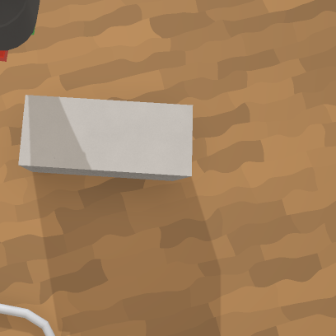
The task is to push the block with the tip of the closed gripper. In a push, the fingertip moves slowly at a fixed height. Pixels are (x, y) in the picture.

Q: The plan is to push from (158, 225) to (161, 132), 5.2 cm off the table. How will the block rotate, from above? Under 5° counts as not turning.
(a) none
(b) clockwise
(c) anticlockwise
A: c
